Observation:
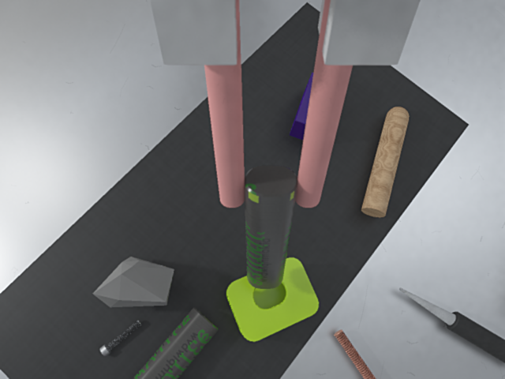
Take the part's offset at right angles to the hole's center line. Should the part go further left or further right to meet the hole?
right
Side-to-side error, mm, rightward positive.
-6.5 mm
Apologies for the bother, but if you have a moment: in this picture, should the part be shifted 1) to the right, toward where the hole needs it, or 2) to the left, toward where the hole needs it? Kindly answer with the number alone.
1
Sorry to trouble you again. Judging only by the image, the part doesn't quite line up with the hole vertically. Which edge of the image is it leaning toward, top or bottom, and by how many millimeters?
Top, 11.3 mm
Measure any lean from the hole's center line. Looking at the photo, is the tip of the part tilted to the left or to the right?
To the right.
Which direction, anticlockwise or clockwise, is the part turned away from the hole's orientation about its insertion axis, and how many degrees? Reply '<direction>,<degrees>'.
clockwise,24
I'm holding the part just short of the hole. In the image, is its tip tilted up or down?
Down
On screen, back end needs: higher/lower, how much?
Lower, 20°
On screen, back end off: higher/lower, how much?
Higher, 20°
